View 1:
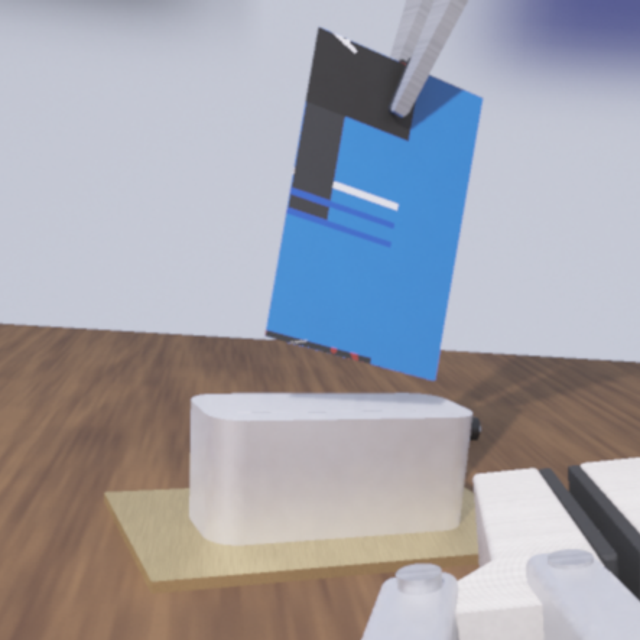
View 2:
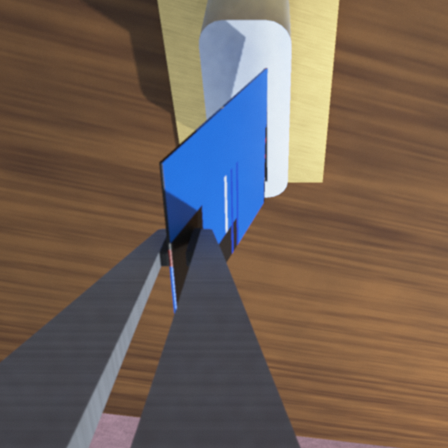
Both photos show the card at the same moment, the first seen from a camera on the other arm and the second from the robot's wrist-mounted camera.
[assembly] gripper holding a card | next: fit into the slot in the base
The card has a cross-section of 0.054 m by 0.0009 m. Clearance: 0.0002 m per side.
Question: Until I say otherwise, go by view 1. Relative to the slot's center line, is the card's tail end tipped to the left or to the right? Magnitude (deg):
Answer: 6° right

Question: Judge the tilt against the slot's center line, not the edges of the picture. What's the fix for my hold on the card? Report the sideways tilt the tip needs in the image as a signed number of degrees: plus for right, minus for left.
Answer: 6°

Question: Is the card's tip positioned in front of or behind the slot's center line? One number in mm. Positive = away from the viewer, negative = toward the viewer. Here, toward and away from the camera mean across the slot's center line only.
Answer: 2.3

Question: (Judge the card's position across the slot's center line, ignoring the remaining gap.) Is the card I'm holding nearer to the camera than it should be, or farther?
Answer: It's farther than it should be.

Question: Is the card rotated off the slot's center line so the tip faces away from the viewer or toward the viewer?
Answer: Toward

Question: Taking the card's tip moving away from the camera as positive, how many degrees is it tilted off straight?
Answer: -20°

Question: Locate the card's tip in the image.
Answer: (353, 359)

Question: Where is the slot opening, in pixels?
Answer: (330, 411)

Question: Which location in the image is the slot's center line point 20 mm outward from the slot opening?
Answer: (334, 341)

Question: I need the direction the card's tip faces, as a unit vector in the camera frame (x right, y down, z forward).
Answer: [-0.17, 0.99, -0.01]

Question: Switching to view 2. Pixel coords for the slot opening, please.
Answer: (265, 130)

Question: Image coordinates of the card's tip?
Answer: (265, 139)

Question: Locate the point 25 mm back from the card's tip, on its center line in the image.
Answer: (245, 164)

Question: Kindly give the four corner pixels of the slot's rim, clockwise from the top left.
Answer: (263, 71), (266, 71), (267, 179), (264, 179)

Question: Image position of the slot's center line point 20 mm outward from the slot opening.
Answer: (265, 159)

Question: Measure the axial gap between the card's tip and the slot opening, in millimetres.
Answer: 14.9

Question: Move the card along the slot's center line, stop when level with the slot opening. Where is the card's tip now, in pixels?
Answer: (265, 117)

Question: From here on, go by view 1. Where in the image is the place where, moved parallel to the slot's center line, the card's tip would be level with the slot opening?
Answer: (349, 411)
